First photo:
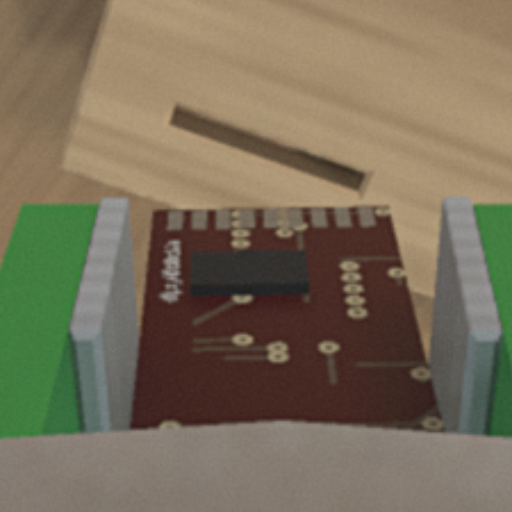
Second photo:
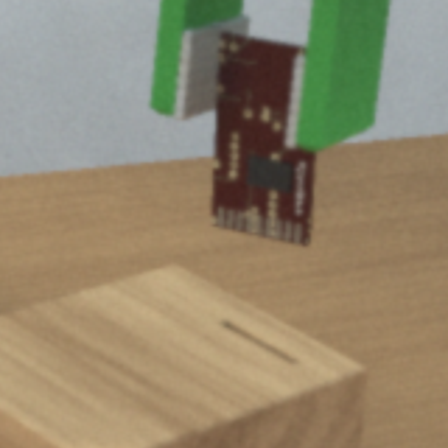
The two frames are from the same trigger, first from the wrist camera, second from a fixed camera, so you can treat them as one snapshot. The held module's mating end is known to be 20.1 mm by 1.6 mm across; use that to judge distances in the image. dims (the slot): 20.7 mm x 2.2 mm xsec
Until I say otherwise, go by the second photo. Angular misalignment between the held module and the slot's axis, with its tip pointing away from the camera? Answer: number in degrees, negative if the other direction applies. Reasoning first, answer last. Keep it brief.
If it were straight, the held module would be seen about 67° from end-on
It's seen about 71° from end-on
Its tail end leans 71 - 67 = 4° further from the camera, so its tip points nearer to the camera
Final answer: -4
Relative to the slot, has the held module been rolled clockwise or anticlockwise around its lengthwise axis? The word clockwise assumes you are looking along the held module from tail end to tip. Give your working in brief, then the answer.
Across its tip, its midline runs from [212, 224] to [308, 245]
Matched to the slot, that would run from [224, 220] to [297, 250]
So it's rolled about 20° anticlockwise
Final answer: anticlockwise
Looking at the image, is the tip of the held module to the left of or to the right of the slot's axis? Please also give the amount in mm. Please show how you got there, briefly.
Tip at [260, 235], slot at [261, 341]
Gap along the axis ≈ 22.8 mm
Pushed straight in, it lands at [251, 344]
Its miss has a component of 9.3 px to the left
Scale that way ≈ 5.26 px/mm
Offset = 9.3 / 5.26 = 1.8 mm
Final answer: left, 1.8 mm
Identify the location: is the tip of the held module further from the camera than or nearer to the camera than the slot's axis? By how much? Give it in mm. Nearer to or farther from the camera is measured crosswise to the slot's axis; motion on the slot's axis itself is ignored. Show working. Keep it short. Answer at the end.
The second photo: tip at [260, 235], slot at [261, 341]
The first photo: tip at [270, 215], slot at [267, 151]
Let g be the gap along the axis, d the offset away from the second photo's camera, and s the offset to the right in the second photo
s ≈ -1.8 mm
In the second photo it looks 19.6 mm out along the axis: 0.9 g + 0.44 d = 19.6
In the first photo it looks 5.4 mm out along the axis: 0.34 g + 0.82 d + 0.47 s = 5.4
Solving: g = 22.6 mm, d = -1.8 mm
Final answer: nearer, 1.8 mm
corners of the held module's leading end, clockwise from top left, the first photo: [152, 208], [388, 204], [387, 221], [153, 225]
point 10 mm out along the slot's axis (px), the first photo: [265, 187]
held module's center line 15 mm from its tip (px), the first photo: [276, 301]
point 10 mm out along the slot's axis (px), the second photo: [265, 293]
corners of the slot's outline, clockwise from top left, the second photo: [221, 322], [230, 319], [302, 359], [293, 363]
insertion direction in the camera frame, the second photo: [-0.10, 0.92, 0.37]
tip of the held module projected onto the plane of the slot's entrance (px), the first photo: [275, 127]
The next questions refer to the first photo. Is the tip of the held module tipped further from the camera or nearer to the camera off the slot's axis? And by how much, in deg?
nearer, 3°
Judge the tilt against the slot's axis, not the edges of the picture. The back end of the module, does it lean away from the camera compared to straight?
Yes
